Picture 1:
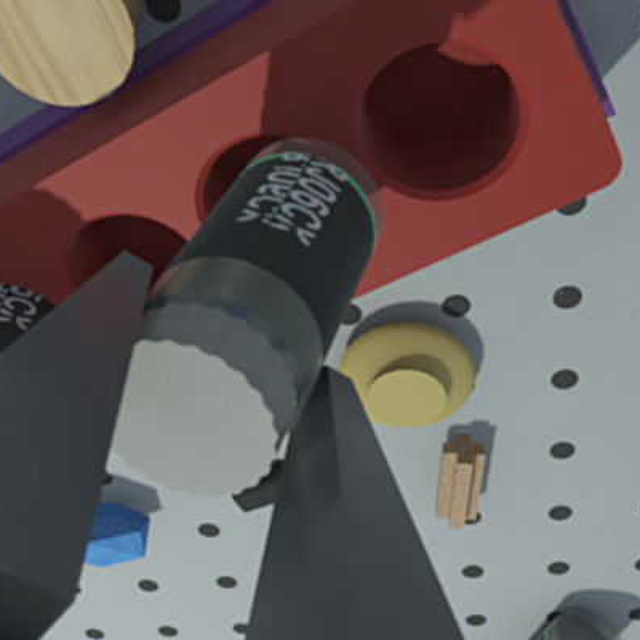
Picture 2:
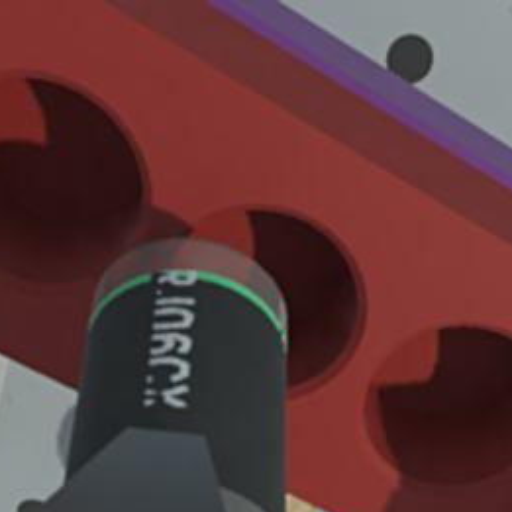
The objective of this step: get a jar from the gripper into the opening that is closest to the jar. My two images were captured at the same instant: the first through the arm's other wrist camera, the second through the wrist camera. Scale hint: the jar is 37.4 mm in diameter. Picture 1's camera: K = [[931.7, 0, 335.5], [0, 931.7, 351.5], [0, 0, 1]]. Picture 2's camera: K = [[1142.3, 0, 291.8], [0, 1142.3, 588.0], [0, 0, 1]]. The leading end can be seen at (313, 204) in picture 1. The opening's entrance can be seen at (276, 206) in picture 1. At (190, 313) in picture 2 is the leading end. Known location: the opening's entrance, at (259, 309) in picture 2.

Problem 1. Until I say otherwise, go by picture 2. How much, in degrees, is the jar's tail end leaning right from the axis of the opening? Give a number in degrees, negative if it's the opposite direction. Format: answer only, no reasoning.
4
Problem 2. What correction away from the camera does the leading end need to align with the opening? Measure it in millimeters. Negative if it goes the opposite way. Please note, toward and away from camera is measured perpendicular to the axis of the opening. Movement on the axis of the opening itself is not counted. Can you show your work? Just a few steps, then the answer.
Picture 2: leading end at (190, 313), opening at (259, 309)
Picture 1: leading end at (313, 204), opening at (276, 206)
Let g be the gap along the axis, d the offset away from picture 2's camera, and s the offset to the right in picture 2
s ≈ -13.5 mm
In picture 2 it looks 2.4 mm out along the axis: 0.44 g + 0.89 d + 0.06 s = 2.4
In picture 1 it looks -2.2 mm out along the axis: 0.53 g - 0.41 d + 0.74 s = -2.2
Solving: g = 12.7 mm, d = -2.6 mm
Final answer: 2.6
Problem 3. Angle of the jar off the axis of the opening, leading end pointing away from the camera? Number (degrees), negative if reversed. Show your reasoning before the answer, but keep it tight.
Leading end at (190, 313)
20 mm back along its center line: (184, 383)
If it were straight, that would be at (179, 364)
The difference has a component of 19.8 px away from the camera
At about 4.81 px/mm, that's 19.8 / 4.81 = 4.1 mm
Its tail end leans asin(4.1 / 20) = 12° that way, so its leading end points towards the camera
Final answer: -12
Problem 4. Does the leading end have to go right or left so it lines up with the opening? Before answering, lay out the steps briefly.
Leading end at (190, 313), opening at (259, 309)
Gap along the axis ≈ 12.7 mm
Pushed straight in, it lands at (196, 285)
Its miss has a component of 66.2 px left
Scale that way ≈ 4.91 px/mm
Offset = 66.2 / 4.91 = 13.5 mm
Final answer: right
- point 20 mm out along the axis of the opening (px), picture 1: (269, 248)
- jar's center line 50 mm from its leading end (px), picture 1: (250, 309)
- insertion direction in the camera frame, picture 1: [0.05, -0.65, 0.76]
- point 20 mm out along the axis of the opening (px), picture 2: (254, 356)
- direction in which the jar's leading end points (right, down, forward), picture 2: [0.00, -0.79, 0.61]
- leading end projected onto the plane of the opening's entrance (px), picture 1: (316, 179)
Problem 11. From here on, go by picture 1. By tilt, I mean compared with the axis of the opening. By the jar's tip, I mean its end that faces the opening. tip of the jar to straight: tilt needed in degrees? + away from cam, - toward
-3°
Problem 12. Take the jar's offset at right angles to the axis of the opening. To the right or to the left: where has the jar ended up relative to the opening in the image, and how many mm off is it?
To the right, 9.3 mm
